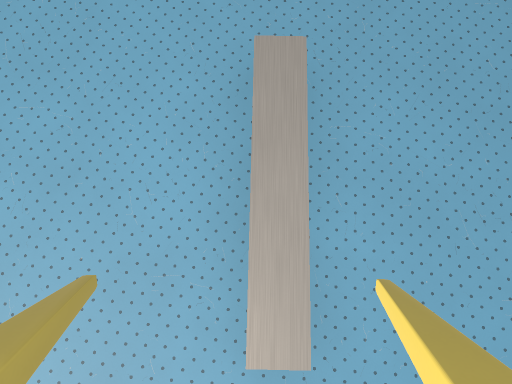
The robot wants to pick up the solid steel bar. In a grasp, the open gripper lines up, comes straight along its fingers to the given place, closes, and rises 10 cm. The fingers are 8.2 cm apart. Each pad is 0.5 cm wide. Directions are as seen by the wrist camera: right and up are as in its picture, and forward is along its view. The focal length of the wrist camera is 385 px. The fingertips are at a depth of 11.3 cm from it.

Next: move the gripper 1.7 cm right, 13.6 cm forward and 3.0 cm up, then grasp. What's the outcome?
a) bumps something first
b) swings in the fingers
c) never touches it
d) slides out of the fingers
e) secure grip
e

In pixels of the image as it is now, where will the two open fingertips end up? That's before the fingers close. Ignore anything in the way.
(209, 185) and (336, 187)
